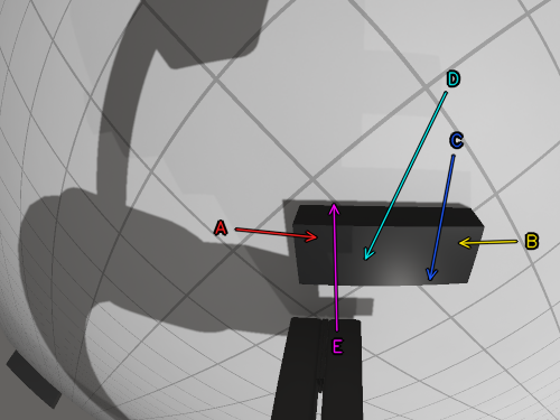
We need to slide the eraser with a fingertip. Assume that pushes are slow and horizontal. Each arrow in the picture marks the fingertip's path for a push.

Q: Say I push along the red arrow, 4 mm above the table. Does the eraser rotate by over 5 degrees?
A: No.
